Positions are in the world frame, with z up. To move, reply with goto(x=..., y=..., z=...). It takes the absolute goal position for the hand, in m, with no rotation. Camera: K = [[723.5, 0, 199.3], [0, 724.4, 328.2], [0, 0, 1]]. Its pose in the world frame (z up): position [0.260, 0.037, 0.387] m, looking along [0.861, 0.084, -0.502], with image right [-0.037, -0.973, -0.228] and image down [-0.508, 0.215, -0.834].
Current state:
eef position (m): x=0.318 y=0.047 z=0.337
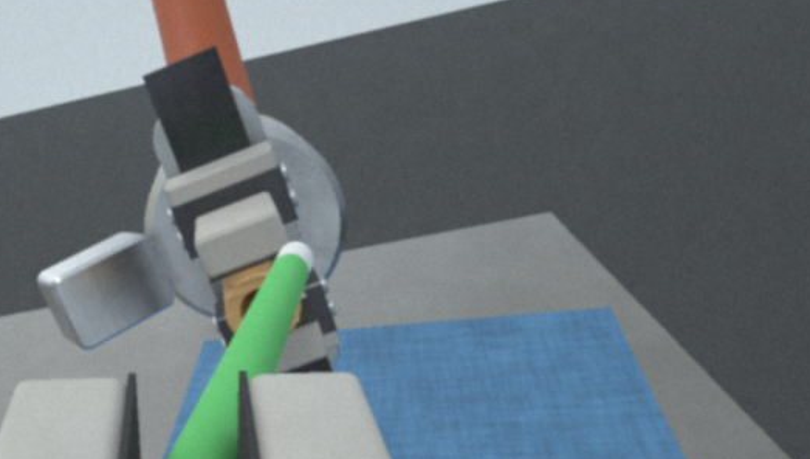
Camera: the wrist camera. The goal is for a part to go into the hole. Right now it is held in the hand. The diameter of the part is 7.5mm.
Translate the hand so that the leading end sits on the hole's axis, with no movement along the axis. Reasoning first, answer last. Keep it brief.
Now at x=0.318 y=0.047 z=0.337
Move by x=-0.003 y=0.009 z=-0.018
x: 0.318 - 0.003 = 0.315
y: 0.047 + 0.009 = 0.056
z: 0.337 - 0.018 = 0.319
So: goto(x=0.315, y=0.056, z=0.319)
